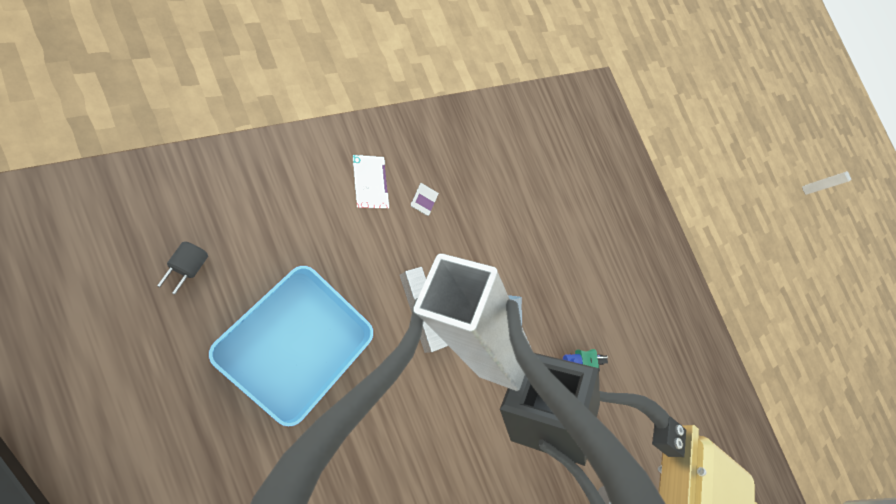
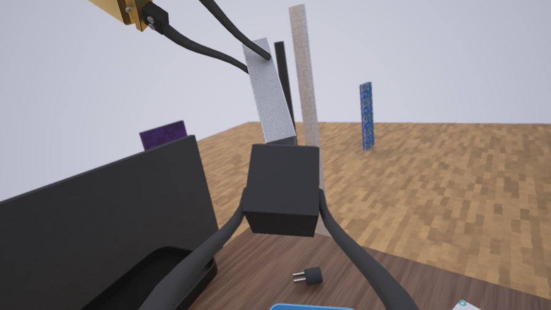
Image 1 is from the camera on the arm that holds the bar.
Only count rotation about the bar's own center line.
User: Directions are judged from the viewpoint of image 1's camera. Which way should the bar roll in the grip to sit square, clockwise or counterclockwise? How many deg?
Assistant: 20° counterclockwise

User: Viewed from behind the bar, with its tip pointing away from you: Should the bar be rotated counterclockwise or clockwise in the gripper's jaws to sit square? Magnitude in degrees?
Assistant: 20° counterclockwise
